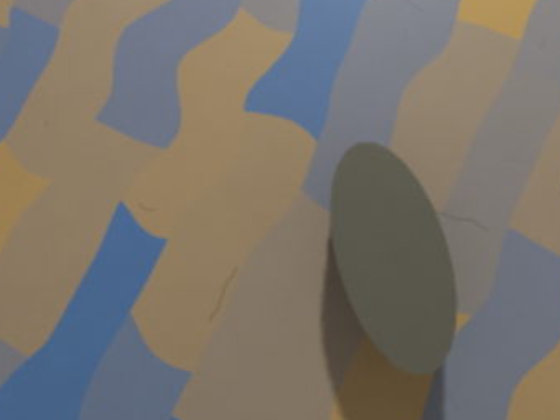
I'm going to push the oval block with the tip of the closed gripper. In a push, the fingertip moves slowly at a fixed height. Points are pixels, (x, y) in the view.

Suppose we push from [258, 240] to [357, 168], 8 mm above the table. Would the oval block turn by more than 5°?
Yes

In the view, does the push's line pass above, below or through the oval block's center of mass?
Above it

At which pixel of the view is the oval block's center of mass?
[389, 251]

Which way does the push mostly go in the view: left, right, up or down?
right
